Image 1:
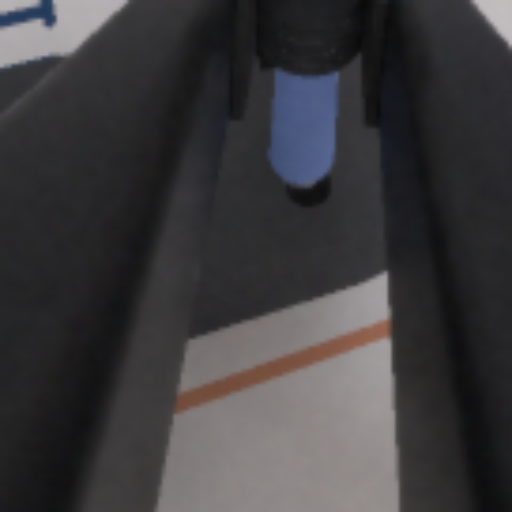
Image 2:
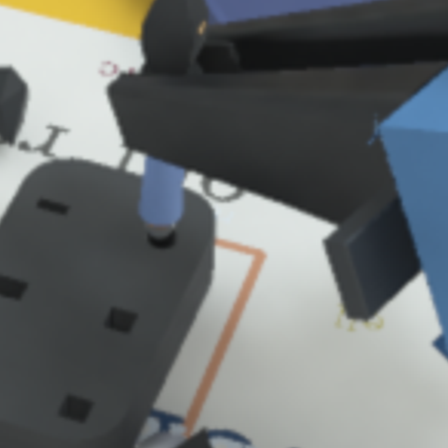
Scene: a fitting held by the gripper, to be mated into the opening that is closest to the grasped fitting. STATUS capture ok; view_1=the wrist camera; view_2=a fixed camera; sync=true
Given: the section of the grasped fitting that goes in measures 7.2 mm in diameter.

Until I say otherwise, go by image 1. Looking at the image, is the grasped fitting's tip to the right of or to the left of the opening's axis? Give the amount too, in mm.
left, 1.3 mm
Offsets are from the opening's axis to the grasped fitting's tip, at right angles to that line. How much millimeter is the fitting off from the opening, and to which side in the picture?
1.3 mm to the left
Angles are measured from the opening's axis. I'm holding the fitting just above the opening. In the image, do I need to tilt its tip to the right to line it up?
Yes
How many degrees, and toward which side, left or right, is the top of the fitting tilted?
3 degrees, right
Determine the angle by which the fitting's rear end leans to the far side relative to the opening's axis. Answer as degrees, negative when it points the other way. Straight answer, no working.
0
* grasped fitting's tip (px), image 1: (300, 175)
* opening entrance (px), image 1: (308, 185)
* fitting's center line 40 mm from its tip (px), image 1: (310, 26)
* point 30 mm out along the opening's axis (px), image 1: (306, 82)
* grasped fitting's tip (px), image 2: (159, 231)
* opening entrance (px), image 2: (162, 237)
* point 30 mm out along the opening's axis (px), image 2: (165, 147)
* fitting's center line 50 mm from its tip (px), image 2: (171, 71)
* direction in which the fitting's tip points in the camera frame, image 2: [-0.05, 0.77, 0.63]
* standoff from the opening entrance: 3.2 mm
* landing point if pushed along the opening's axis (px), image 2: (158, 240)
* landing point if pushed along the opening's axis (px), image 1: (300, 185)
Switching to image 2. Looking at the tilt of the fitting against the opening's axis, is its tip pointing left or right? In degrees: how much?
left, 2°
